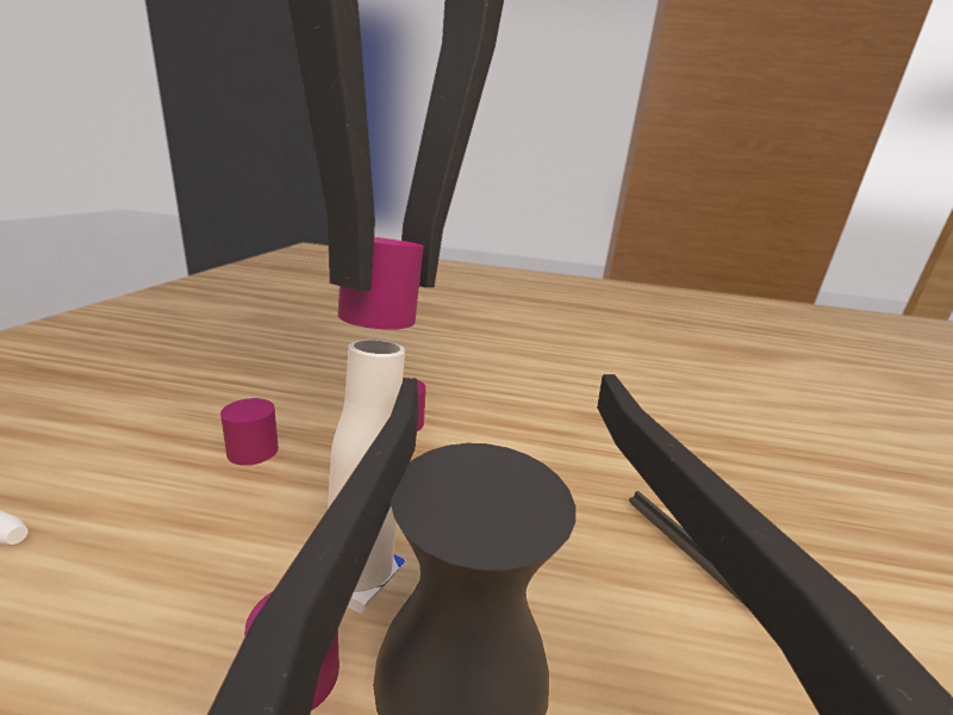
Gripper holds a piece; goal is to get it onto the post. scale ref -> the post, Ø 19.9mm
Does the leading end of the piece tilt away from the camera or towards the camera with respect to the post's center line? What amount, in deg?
0 degrees
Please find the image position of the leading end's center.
[377, 319]
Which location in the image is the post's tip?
[377, 346]
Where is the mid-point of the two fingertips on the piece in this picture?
[385, 285]
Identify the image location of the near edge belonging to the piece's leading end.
[376, 329]
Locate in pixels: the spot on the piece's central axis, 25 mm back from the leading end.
[383, 246]
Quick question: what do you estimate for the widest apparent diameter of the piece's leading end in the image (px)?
77 px
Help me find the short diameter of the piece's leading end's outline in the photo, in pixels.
18 px
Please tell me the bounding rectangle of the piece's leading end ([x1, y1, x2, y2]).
[337, 310, 414, 329]
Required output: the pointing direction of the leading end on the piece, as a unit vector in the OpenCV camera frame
[-0.14, 0.95, 0.29]
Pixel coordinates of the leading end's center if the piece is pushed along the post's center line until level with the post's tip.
[374, 347]
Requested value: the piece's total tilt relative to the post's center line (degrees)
0 degrees
